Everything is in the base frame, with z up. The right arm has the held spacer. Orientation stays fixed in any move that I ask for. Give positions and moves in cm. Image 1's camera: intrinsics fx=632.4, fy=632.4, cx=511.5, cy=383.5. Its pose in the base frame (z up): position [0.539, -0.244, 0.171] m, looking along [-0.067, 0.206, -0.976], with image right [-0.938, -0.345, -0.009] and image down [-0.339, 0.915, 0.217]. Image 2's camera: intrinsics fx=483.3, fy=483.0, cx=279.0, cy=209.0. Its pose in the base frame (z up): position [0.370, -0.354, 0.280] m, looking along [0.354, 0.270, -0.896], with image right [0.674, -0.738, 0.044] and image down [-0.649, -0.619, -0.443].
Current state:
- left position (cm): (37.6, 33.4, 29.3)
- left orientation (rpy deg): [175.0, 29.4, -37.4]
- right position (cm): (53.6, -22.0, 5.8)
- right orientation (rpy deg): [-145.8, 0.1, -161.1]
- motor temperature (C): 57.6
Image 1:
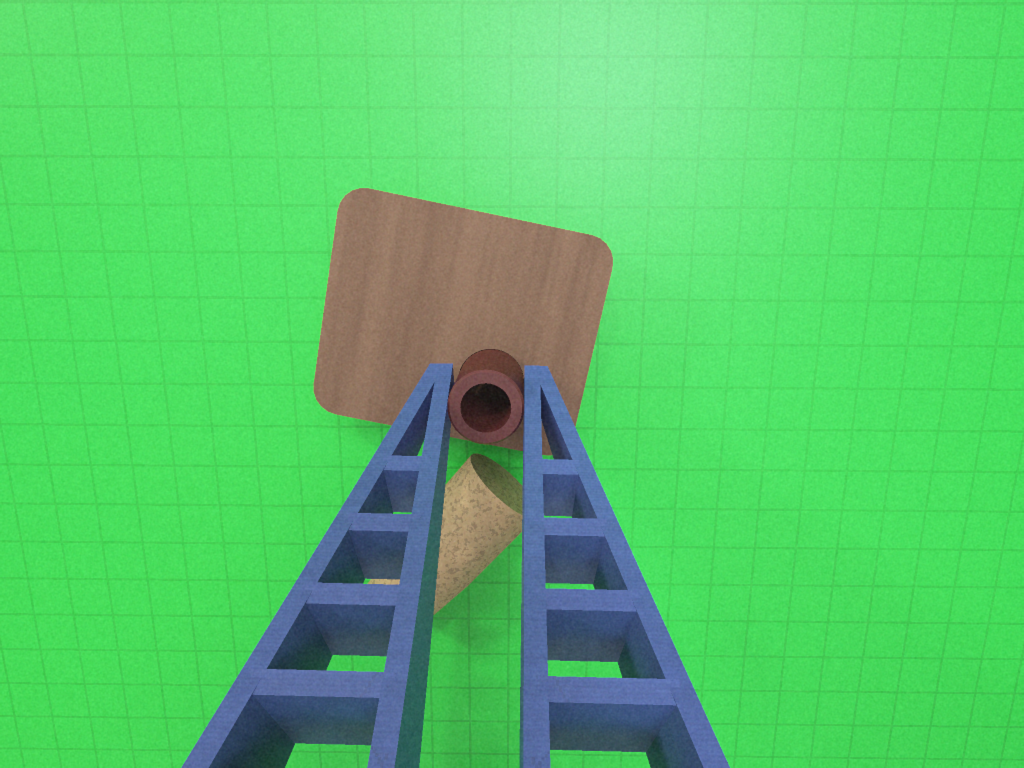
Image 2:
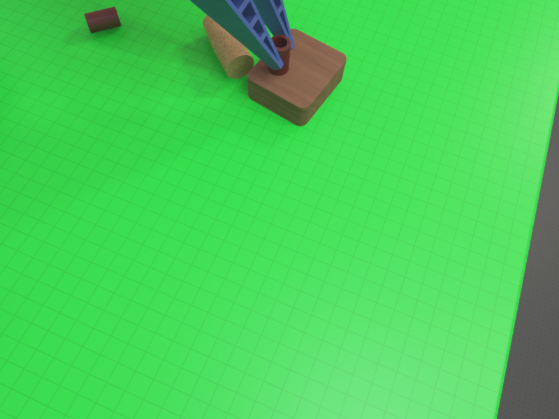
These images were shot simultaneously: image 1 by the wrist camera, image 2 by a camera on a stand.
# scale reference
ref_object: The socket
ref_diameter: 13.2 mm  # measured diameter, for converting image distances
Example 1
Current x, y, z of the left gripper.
(37.6, 33.4, 29.3)

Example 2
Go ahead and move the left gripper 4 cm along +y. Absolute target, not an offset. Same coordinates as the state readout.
(37.6, 37.4, 29.3)
